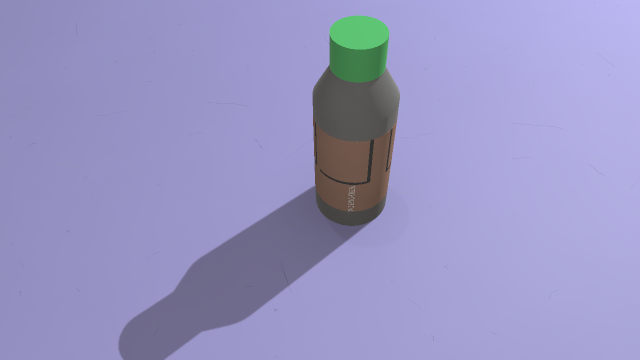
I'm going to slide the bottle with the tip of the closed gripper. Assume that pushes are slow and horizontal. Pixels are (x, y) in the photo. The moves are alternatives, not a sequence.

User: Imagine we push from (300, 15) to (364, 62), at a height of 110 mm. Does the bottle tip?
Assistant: Yes.

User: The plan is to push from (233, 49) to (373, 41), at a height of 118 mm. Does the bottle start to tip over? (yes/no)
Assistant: yes
